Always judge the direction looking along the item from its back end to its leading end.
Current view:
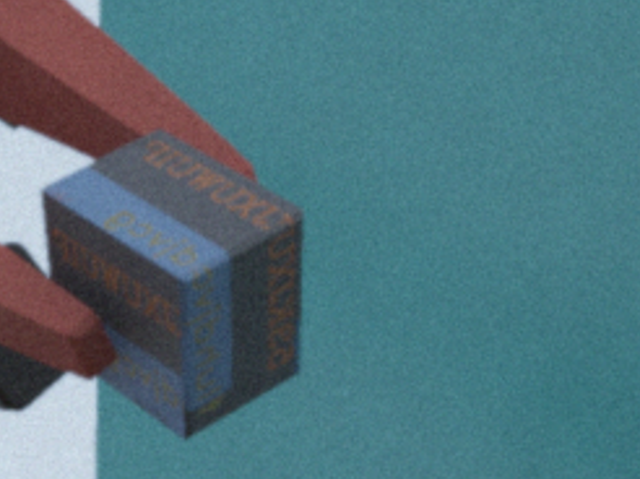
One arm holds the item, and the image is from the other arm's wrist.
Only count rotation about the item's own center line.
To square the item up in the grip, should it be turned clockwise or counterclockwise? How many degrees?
clockwise, 18°
